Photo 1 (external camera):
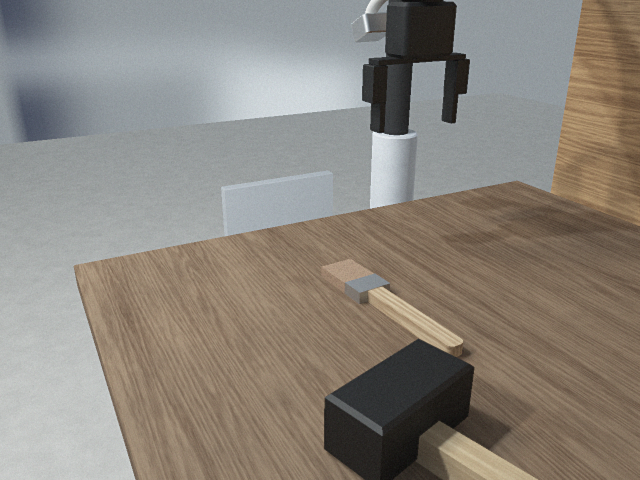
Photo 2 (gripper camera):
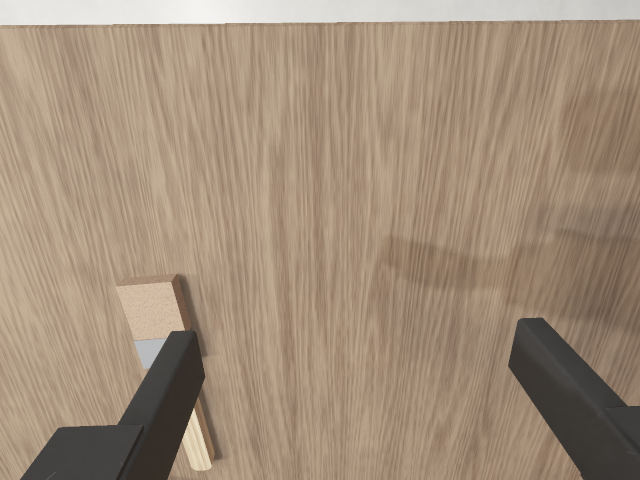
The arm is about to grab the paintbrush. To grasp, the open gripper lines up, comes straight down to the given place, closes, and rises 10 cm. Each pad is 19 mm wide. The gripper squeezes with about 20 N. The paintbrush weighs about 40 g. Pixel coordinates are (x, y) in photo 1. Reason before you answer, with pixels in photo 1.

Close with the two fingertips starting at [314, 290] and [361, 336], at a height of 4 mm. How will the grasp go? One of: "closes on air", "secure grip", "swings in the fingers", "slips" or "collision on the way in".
Way in: clear.
Between the pads: nothing. They close 18 mm to the side of it.
Answer: closes on air
